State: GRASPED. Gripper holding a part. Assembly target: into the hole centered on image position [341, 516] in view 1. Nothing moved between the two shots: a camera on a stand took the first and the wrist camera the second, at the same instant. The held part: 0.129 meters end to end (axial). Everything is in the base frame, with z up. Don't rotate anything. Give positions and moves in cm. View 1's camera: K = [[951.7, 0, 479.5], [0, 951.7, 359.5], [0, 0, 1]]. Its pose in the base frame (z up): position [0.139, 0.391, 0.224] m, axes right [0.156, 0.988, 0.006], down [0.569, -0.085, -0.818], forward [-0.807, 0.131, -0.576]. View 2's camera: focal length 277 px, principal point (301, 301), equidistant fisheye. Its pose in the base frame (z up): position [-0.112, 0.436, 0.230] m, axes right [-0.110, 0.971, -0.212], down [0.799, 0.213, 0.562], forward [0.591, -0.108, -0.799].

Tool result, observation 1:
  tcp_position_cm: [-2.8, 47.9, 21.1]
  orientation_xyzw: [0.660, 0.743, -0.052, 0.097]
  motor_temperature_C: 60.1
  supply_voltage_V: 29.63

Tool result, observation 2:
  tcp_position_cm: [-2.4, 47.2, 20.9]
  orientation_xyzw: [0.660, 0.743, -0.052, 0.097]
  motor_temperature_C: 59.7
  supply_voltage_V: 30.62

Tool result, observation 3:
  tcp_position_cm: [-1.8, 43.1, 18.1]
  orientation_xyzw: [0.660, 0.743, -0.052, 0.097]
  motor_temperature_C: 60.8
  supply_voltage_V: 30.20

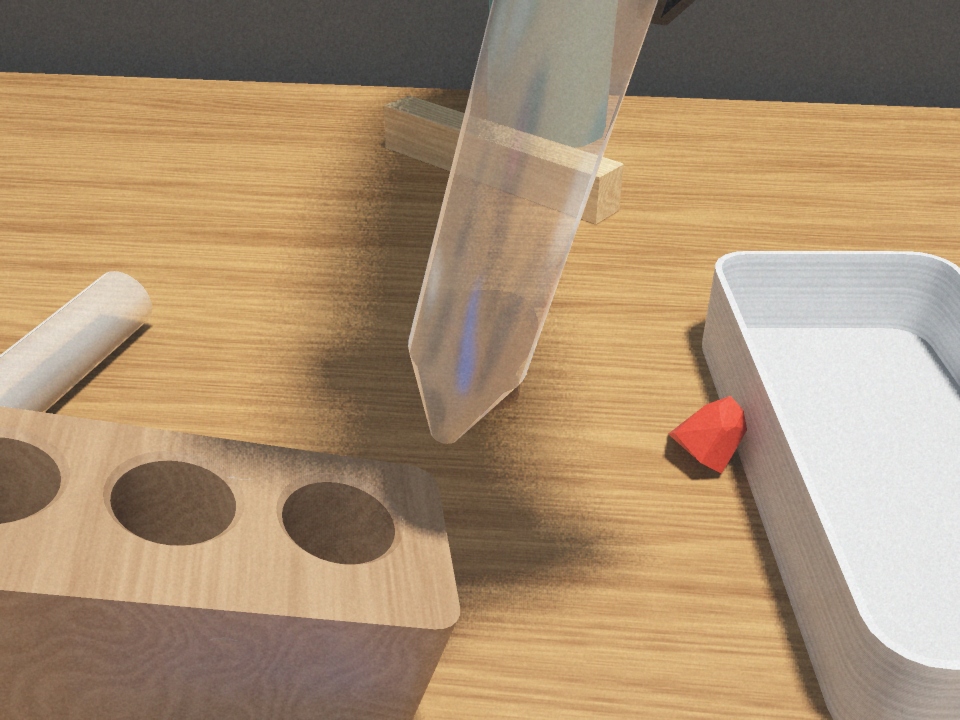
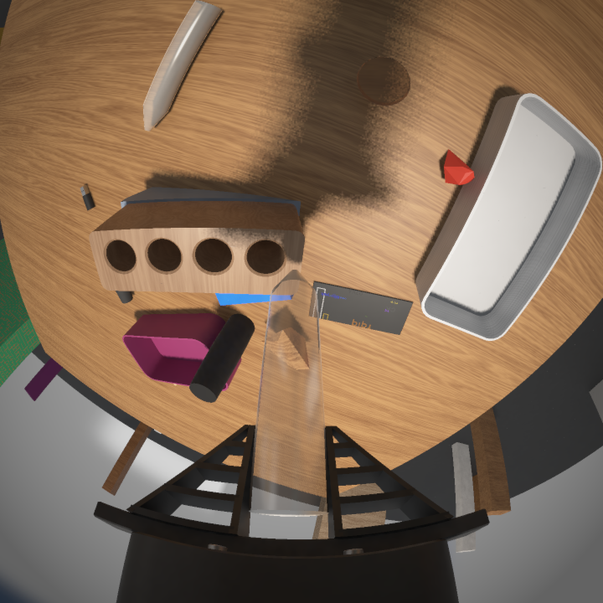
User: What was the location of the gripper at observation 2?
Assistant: [-2.4, 47.2, 20.9]
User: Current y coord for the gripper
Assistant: 43.1 cm
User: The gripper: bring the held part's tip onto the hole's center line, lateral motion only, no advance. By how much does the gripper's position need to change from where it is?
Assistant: [0.4, -1.7, 0.6]
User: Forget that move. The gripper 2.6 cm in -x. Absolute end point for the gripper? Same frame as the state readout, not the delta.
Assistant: [-4.4, 43.1, 18.1]
